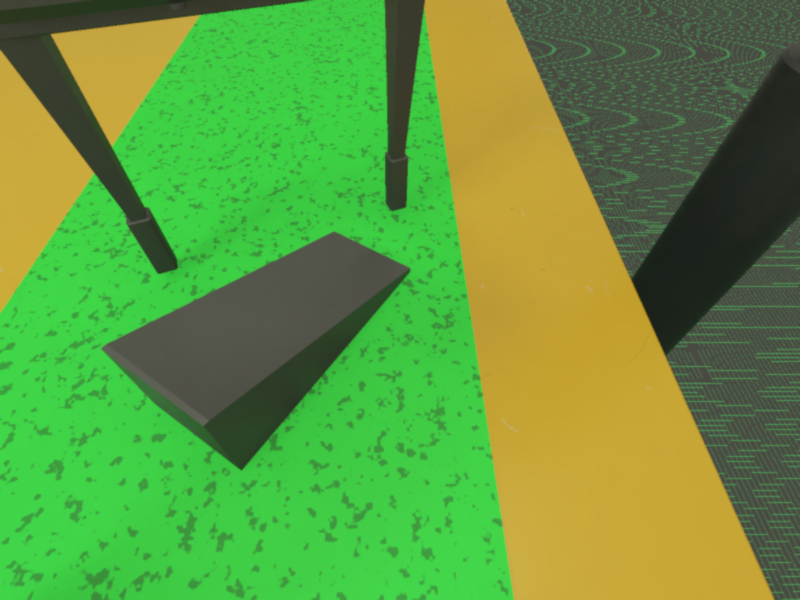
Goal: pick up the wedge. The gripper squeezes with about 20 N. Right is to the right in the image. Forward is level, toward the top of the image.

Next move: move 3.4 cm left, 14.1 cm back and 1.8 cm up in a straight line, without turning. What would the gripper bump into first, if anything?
The wedge
